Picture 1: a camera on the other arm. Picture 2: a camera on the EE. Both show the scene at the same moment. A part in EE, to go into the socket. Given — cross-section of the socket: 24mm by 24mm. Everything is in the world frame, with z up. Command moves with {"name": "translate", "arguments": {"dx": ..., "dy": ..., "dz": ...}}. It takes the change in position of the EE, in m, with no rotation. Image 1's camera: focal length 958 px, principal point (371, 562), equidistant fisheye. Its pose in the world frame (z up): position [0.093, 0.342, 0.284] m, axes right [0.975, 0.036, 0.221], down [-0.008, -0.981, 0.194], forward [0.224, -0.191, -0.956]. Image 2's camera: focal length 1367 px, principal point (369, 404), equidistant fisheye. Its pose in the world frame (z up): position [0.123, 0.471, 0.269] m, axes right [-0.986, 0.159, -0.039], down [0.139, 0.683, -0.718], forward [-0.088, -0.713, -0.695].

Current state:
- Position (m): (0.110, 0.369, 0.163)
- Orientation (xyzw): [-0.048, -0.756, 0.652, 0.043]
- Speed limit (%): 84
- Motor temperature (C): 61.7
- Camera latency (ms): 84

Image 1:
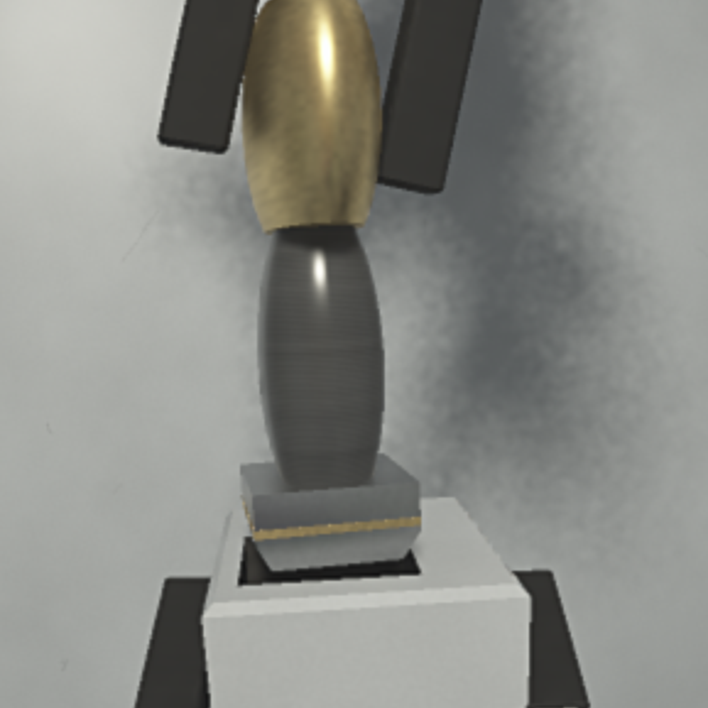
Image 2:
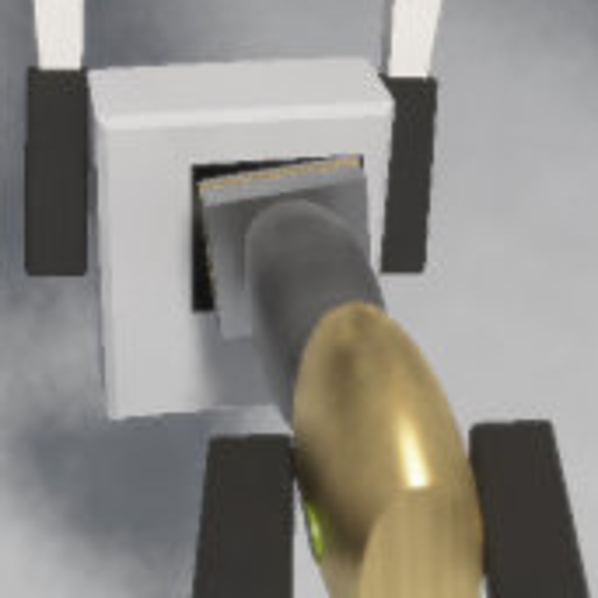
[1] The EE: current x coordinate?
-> 0.110 m
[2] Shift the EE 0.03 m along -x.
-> {"name": "translate", "arguments": {"dx": -0.030, "dy": 0.000, "dz": 0.000}}
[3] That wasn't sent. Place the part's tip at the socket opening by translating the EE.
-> {"name": "translate", "arguments": {"dx": 0.000, "dy": -0.002, "dz": -0.003}}
